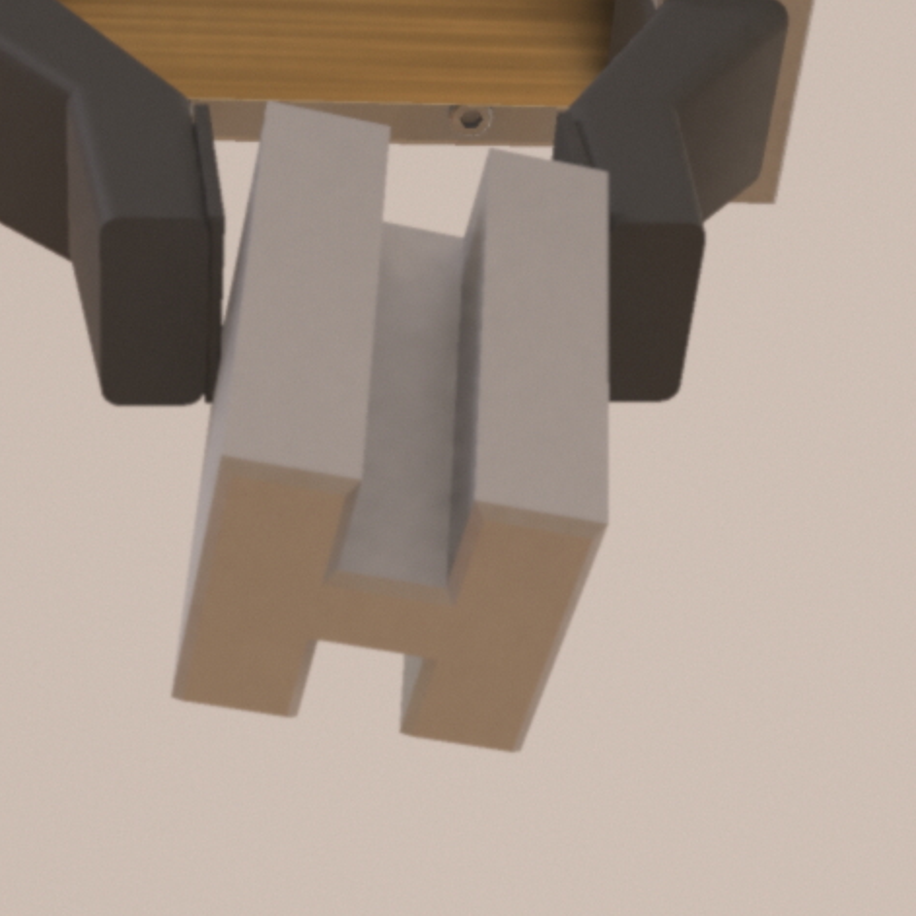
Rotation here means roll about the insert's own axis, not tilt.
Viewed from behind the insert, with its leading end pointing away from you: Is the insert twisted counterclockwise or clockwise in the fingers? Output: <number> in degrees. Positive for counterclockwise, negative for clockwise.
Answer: +6
